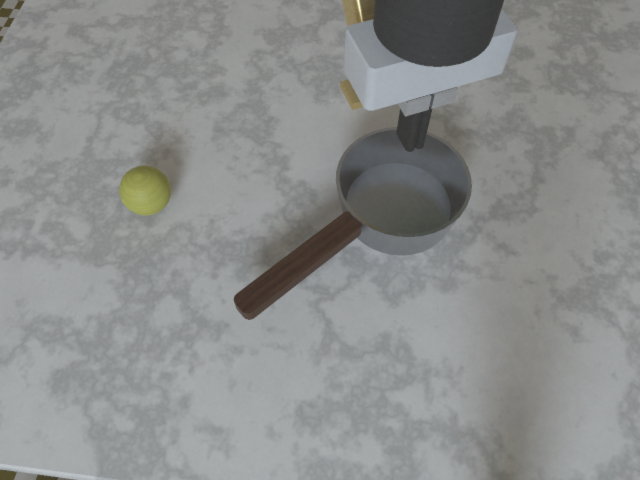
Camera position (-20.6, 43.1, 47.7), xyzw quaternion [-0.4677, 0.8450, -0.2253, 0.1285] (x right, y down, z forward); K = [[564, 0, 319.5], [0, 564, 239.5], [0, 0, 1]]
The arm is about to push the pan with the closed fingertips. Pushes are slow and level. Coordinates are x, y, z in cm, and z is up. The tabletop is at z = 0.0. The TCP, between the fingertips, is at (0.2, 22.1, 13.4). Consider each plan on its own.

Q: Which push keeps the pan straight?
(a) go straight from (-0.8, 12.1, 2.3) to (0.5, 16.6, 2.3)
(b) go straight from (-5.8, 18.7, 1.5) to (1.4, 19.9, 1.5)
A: (a)
